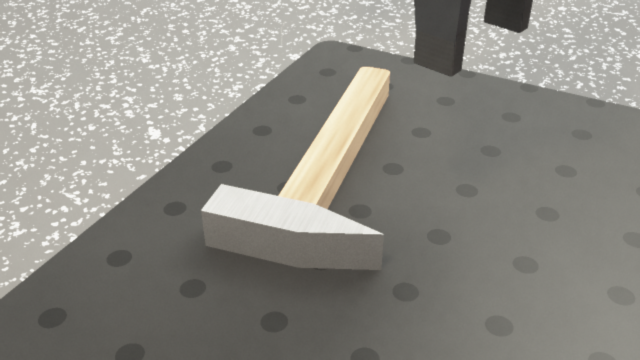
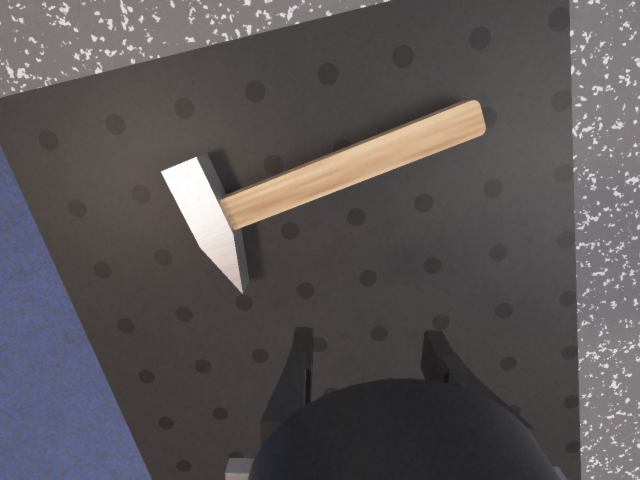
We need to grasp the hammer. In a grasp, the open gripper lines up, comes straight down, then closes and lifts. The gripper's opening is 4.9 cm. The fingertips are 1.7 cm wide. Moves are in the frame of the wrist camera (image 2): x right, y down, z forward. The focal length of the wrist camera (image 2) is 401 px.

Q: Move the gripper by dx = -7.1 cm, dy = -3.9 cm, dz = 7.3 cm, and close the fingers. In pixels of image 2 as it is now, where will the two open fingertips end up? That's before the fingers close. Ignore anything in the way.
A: (202, 254) and (280, 256)

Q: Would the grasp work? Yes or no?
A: Yes

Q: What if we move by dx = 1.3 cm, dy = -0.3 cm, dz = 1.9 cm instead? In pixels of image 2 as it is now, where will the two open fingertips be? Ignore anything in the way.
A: (339, 331) and (438, 333)

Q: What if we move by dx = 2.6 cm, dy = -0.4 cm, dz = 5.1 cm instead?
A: (360, 315) and (445, 317)

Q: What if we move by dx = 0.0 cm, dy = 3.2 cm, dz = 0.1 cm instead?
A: (313, 416) and (421, 418)

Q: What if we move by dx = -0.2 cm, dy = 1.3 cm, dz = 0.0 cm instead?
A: (307, 375) and (416, 378)
